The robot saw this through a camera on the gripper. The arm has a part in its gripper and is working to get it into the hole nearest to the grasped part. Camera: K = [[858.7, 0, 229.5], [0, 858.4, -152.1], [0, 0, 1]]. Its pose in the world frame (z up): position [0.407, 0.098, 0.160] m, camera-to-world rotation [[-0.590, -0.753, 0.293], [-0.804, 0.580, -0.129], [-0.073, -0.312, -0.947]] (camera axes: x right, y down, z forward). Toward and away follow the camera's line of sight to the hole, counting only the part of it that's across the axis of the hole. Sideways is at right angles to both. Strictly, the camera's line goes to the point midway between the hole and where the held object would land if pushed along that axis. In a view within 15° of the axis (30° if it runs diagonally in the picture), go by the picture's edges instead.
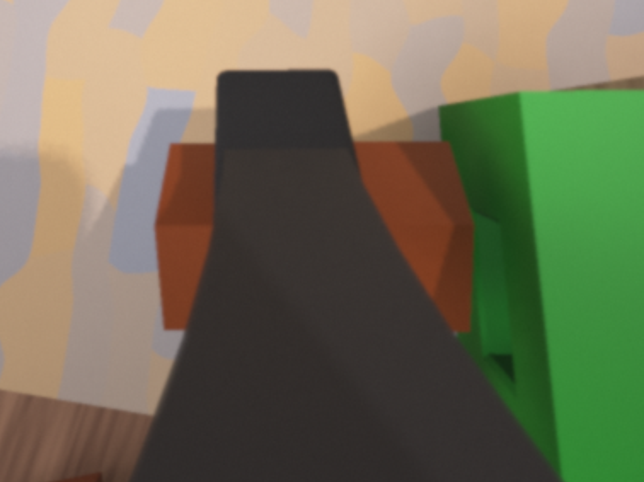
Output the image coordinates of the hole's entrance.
(490, 292)
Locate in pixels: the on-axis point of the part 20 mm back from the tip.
(309, 232)
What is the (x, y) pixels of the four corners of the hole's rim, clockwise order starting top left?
(470, 212), (498, 225), (514, 391), (483, 353)
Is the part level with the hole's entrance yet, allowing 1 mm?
no
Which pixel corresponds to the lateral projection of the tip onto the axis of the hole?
(464, 292)
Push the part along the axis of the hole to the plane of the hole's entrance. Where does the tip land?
(484, 232)
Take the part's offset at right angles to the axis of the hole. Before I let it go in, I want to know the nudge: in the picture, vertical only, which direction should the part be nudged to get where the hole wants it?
Down
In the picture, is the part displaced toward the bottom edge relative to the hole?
No
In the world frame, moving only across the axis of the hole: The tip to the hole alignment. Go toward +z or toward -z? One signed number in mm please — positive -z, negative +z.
-0.6
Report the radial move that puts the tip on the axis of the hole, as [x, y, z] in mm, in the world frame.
[-5.9, 4.2, 0.6]
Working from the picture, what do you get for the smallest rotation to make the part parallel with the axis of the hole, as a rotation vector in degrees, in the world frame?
[0, 0, 0]
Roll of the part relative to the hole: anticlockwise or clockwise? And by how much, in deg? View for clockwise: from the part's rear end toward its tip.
clockwise, 35°
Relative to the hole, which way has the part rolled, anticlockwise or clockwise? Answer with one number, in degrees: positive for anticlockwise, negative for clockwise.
-35
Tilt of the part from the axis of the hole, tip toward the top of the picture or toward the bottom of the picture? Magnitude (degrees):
0°
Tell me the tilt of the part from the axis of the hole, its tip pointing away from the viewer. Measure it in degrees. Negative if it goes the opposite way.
0
